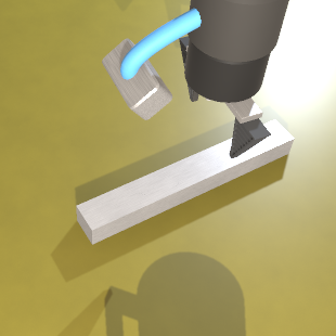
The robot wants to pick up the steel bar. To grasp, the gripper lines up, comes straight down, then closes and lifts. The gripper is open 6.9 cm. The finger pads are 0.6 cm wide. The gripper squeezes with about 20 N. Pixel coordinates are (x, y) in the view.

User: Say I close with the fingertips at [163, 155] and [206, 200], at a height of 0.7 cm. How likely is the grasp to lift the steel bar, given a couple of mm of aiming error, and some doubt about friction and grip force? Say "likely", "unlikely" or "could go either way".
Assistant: likely
